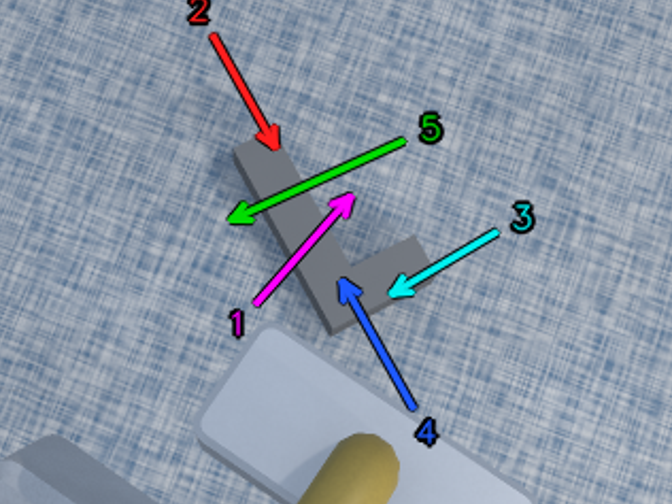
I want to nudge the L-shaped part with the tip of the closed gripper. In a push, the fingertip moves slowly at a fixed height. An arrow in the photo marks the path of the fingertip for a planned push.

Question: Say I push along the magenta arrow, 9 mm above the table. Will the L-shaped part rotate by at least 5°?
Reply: Yes
